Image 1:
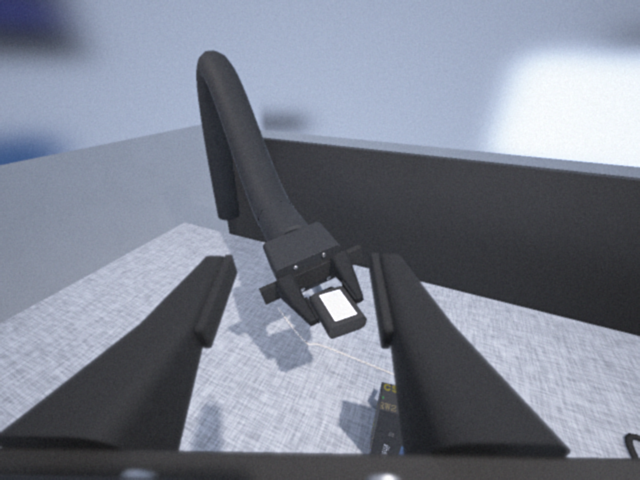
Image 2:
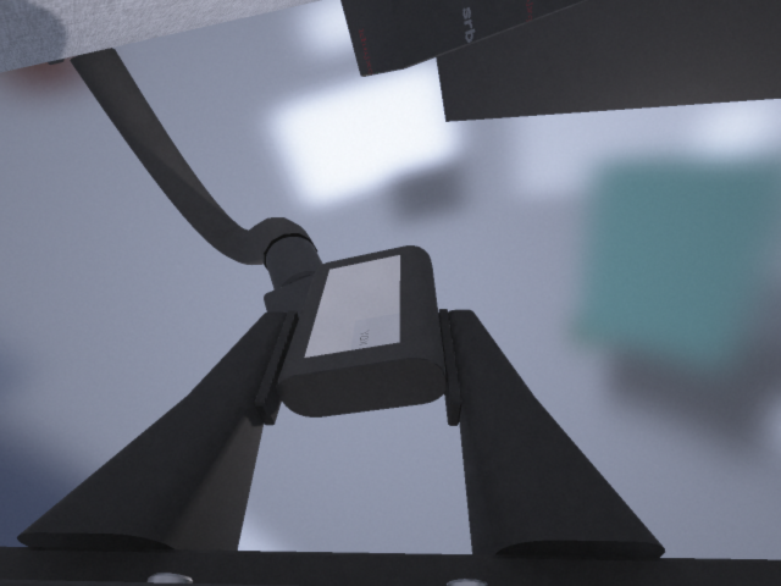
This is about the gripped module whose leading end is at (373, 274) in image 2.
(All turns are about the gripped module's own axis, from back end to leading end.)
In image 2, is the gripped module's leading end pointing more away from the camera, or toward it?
away

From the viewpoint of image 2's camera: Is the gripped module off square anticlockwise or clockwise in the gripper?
anticlockwise

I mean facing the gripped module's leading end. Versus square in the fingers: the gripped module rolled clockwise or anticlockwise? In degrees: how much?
13° clockwise
